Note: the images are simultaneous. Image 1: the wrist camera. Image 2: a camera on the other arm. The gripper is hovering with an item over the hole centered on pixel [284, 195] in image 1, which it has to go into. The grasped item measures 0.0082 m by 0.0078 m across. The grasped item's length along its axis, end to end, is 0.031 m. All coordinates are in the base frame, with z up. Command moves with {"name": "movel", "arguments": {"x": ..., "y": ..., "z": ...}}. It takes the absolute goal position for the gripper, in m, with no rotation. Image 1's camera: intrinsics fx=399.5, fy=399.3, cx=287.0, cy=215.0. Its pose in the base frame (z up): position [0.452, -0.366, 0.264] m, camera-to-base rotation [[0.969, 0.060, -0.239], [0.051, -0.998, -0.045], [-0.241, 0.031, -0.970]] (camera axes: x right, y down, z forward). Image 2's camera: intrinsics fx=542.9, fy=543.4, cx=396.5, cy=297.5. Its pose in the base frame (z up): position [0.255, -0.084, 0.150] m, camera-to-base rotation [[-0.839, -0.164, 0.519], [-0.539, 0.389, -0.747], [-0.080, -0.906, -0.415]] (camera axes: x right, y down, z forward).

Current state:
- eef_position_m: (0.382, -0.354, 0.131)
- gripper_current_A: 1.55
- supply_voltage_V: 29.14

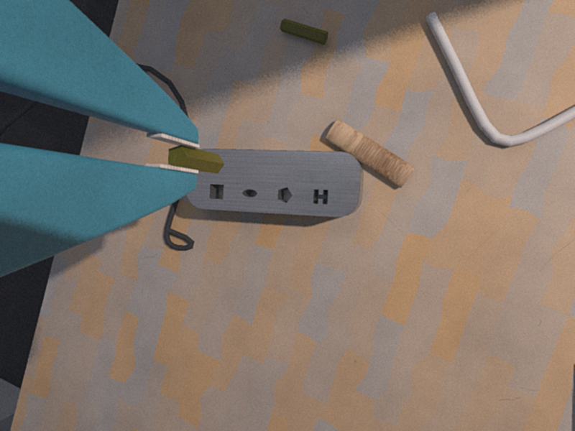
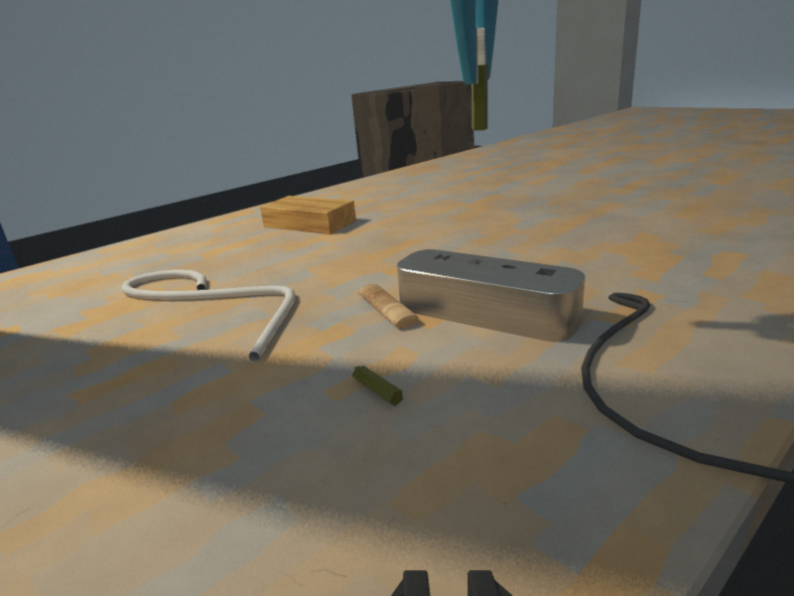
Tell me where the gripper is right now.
(0.382, -0.354, 0.131)
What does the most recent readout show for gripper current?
1.55 A
